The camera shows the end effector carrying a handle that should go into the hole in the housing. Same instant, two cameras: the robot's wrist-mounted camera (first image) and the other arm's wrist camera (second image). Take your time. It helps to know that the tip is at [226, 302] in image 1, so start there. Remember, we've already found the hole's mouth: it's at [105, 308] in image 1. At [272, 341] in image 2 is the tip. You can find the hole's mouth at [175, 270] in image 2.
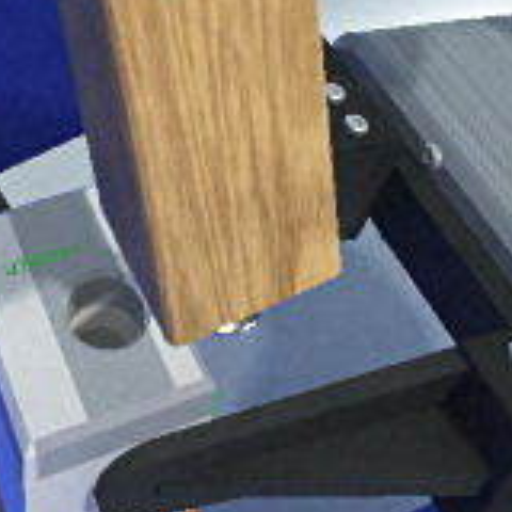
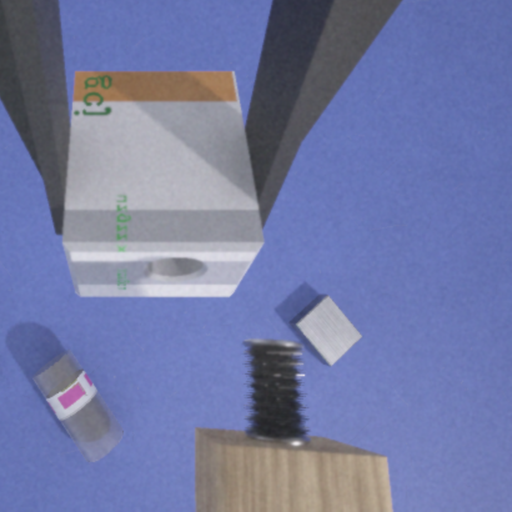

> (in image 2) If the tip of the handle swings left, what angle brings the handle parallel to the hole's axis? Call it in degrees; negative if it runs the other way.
6
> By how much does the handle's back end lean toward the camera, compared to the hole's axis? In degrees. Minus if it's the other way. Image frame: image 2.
-9
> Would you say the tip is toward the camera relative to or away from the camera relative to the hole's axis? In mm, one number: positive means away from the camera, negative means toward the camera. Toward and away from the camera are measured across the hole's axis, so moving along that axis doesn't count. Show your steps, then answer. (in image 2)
Image 2: tip at [272, 341], hole at [175, 270]
Image 1: tip at [226, 302], hole at [105, 308]
Let g be the gap along the axis, d the offset away from image 2's camera, and s the offset to the right in image 2
s ≈ 15.8 mm
In image 2 it looks 12.3 mm out along the axis: 0.93 g + 0.37 d - 0.03 s = 12.3
In image 1 it looks 15.4 mm across the axis (right is positive): -0.79 d + 0.61 s = 15.4
Solving: g = 16.6 mm, d = -7.3 mm
=> -7.3
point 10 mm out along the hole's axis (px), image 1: [108, 267]
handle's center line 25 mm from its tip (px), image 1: [207, 180]
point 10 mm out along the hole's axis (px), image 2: [178, 319]
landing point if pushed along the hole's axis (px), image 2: [257, 248]
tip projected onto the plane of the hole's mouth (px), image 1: [214, 371]
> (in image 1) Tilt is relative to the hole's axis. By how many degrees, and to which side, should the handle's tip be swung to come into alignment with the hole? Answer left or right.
10 degrees, left
